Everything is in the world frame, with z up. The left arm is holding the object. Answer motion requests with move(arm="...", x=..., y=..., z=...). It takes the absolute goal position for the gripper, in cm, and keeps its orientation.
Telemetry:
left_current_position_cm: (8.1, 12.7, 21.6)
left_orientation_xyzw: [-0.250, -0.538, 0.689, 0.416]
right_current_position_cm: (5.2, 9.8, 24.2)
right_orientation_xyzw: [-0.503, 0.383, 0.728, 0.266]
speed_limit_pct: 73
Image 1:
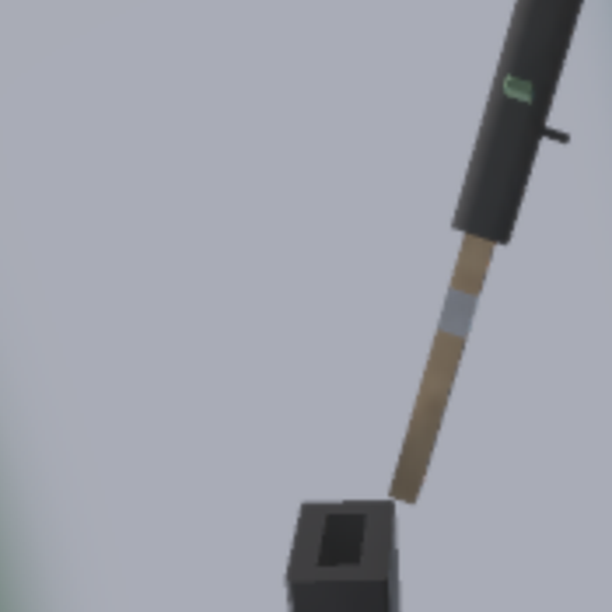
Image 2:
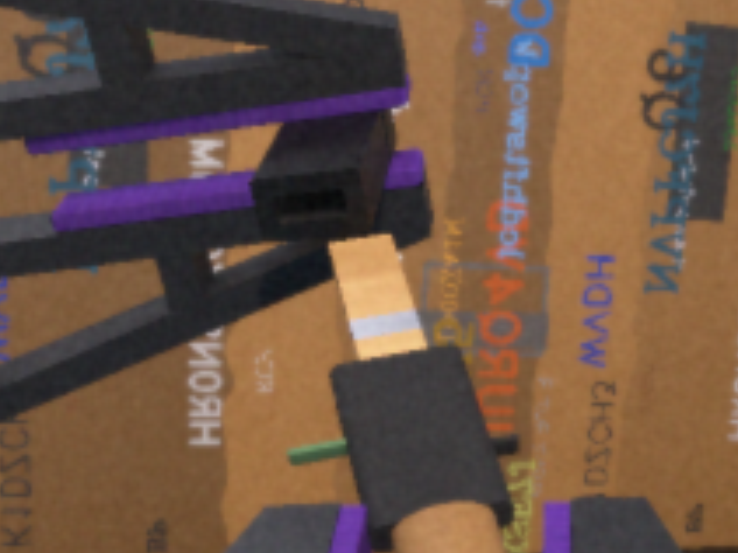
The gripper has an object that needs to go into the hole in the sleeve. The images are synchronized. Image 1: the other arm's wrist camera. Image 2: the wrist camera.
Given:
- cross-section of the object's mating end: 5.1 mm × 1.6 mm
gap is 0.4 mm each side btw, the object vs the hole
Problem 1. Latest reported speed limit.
73%
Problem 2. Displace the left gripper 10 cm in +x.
move(arm="left", x=18.1, y=12.7, z=21.6)
